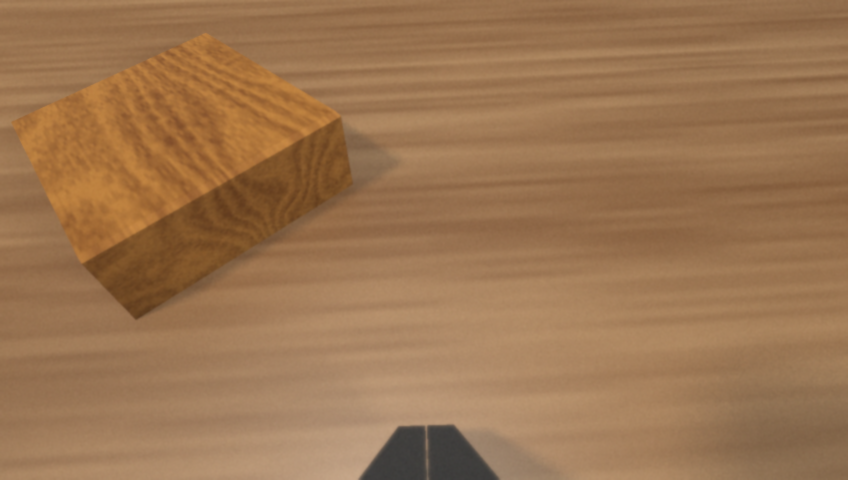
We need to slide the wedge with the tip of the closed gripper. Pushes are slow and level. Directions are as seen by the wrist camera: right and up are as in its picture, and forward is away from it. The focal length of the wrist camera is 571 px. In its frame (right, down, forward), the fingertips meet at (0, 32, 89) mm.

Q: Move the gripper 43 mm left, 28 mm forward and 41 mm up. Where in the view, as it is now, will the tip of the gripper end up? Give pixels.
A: (217, 195)

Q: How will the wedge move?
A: It slides along with almost no turn.
